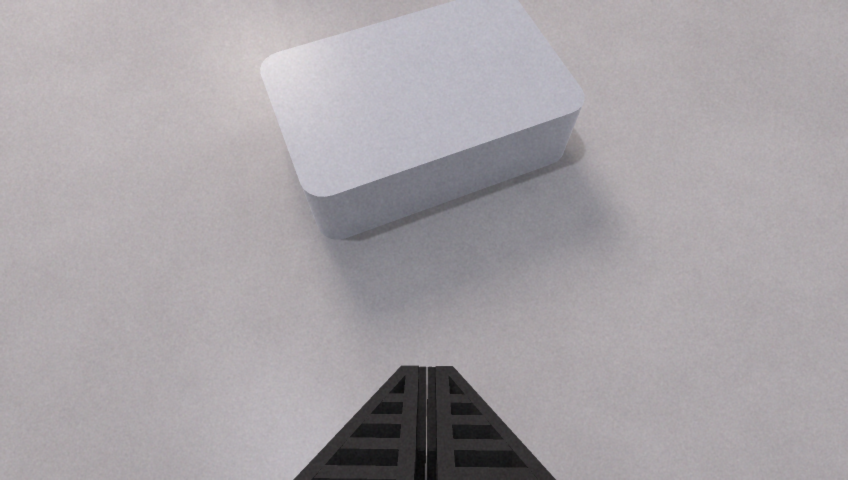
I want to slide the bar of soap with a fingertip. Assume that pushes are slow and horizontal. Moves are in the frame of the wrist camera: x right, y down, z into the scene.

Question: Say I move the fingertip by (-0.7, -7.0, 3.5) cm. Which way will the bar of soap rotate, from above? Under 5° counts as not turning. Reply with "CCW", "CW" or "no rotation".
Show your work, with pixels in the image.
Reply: The push goes from (426, 392) to (403, 130).
In the image, it goes mostly up.
The center of mass is at (420, 109).
The push's line passes left of the center of mass.
Pushing up, left of the center of mass, turns it clockwise.
Answer: CW
